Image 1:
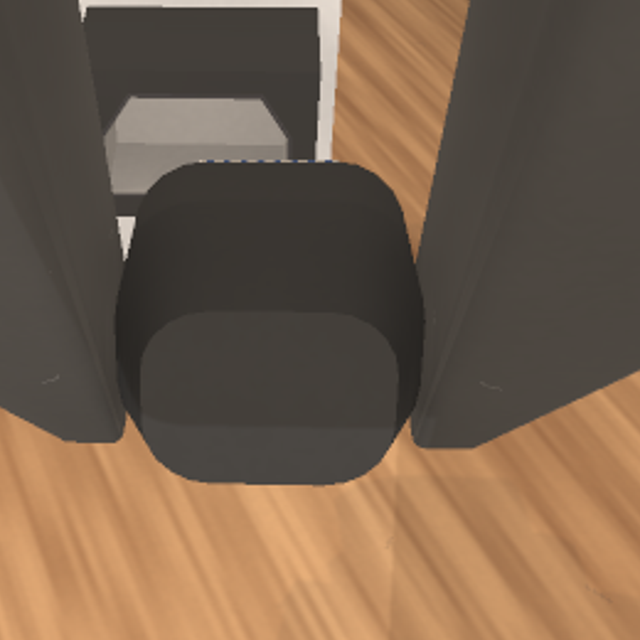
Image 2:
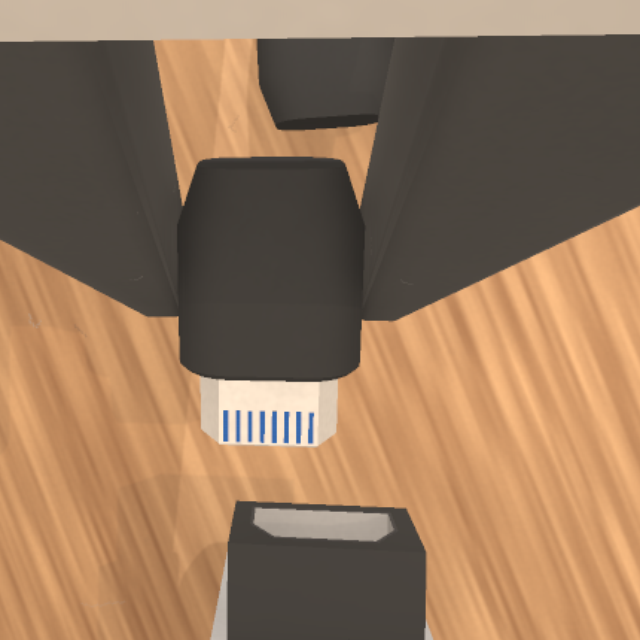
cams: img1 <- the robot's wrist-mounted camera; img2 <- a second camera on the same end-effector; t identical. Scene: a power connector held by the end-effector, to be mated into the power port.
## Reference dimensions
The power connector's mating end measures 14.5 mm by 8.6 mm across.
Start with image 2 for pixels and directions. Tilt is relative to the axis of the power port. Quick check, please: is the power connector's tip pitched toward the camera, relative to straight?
No

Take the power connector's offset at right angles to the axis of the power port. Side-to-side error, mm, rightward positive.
-6.1 mm
